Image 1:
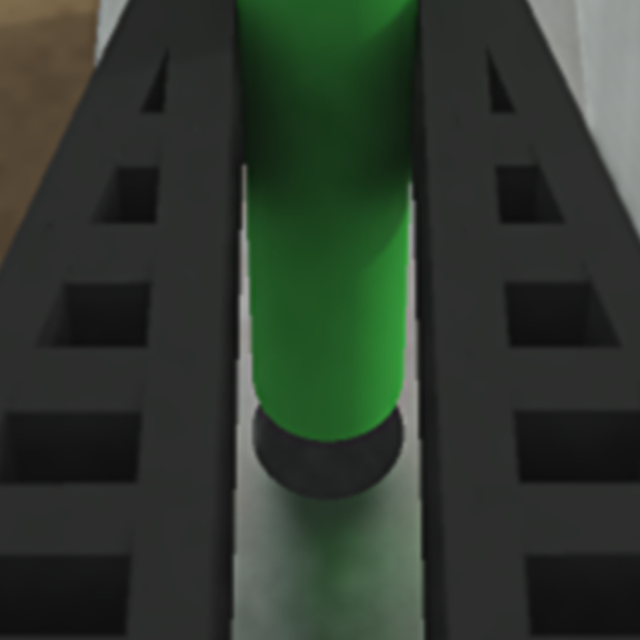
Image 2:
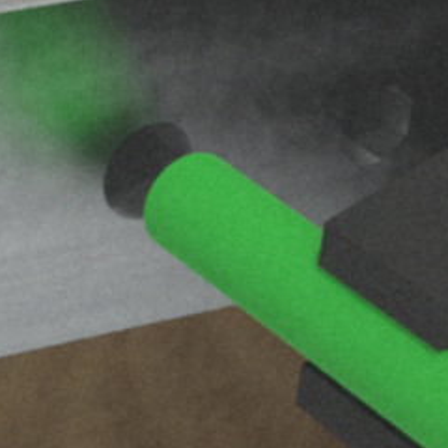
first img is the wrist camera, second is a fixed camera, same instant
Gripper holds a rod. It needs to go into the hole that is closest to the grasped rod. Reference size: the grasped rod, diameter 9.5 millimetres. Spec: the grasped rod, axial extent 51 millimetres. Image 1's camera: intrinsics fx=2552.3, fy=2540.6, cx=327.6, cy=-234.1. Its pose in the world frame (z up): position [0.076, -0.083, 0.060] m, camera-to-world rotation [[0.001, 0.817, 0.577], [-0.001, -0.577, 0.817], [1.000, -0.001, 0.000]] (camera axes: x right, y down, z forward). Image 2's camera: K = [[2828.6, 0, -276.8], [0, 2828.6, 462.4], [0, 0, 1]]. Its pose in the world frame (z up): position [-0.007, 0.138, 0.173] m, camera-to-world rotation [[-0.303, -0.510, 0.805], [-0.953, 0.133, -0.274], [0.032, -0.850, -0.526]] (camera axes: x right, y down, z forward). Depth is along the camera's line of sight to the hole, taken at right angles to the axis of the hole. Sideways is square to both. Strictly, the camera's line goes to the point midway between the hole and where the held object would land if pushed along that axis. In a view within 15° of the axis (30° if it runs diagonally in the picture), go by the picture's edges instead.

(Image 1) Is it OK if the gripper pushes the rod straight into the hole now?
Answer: Yes. It's lined up and straight, so slide it straight in.

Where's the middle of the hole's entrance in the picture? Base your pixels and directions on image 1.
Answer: [327, 431]

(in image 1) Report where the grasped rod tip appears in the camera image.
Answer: [328, 385]

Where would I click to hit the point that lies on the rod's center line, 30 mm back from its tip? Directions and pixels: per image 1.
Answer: [327, 82]

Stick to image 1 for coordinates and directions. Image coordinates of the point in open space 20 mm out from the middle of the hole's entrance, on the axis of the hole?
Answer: [327, 247]

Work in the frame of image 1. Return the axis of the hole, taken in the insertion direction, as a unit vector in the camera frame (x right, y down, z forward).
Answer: [0.00, 0.72, 0.69]

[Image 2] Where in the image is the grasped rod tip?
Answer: [179, 194]

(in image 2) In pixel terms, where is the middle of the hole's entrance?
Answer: [148, 171]

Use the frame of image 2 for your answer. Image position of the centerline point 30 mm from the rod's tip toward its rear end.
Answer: [383, 343]

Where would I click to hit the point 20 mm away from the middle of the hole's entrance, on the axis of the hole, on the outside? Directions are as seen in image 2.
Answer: [275, 264]

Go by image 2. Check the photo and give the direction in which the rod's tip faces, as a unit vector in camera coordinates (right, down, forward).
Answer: [-0.44, -0.48, 0.75]

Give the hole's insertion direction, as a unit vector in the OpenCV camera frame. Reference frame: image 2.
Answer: [-0.44, -0.48, 0.76]

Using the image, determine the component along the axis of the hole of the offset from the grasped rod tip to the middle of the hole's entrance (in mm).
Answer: 5.2 mm

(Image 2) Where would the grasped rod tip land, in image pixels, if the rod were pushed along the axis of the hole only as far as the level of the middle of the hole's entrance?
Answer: [147, 171]

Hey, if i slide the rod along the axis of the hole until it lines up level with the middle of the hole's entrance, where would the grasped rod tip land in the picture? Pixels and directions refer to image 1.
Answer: [328, 430]
